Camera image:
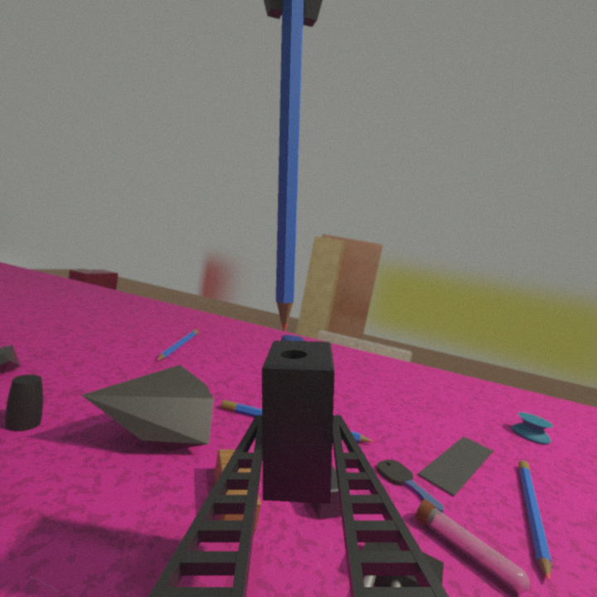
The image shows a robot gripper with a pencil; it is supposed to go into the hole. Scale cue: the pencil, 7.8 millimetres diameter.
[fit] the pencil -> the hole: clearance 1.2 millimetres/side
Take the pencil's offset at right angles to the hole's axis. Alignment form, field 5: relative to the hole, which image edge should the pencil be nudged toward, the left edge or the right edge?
Right edge
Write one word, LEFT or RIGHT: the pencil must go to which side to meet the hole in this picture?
RIGHT
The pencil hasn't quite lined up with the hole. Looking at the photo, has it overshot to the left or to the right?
It has overshot to the left.
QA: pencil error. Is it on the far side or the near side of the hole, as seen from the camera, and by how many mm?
Far side, 3.5 mm
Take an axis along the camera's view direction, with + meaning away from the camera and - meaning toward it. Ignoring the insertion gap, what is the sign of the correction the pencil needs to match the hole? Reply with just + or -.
-
